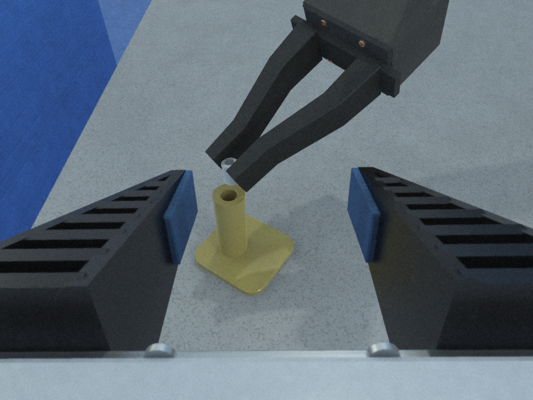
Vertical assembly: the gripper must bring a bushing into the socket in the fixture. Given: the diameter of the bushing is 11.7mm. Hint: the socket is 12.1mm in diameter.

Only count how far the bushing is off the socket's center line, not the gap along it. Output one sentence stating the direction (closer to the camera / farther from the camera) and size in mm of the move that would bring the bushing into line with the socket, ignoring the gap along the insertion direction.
Move it 2.6 mm closer to the camera.
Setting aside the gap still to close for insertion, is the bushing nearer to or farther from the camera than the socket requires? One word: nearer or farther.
farther
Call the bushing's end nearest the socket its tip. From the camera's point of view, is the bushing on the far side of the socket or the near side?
The far side
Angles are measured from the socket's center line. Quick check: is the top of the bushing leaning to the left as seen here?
Yes.
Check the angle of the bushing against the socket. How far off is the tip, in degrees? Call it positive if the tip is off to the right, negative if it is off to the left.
+5.6°
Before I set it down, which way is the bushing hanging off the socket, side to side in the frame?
Right
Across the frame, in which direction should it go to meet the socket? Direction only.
left
